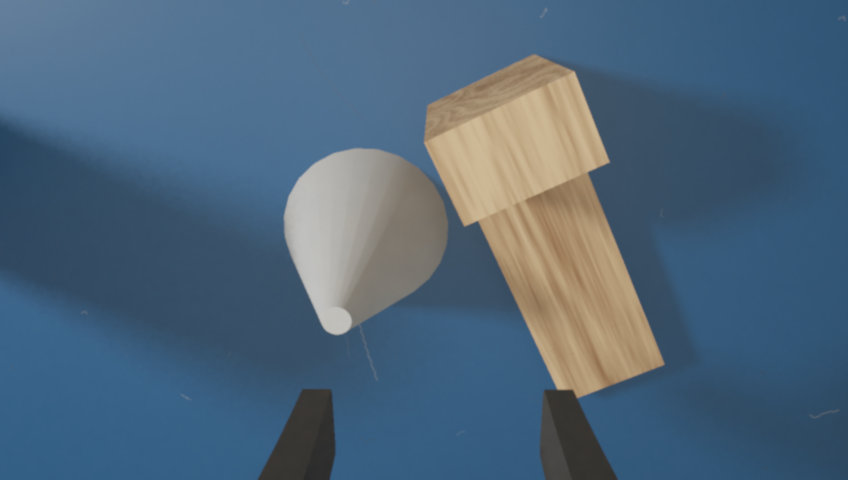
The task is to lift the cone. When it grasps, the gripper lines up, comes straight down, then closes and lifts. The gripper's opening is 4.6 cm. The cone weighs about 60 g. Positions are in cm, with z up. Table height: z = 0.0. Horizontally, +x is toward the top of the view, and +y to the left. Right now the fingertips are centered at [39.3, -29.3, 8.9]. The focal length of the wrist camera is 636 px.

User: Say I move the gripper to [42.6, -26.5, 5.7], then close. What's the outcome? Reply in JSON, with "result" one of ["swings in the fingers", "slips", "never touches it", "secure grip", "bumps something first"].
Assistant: {"result": "never touches it"}

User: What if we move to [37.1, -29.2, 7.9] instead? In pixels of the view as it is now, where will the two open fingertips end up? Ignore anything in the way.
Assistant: [340, 472] and [525, 473]

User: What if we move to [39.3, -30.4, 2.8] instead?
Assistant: [398, 302] and [546, 302]
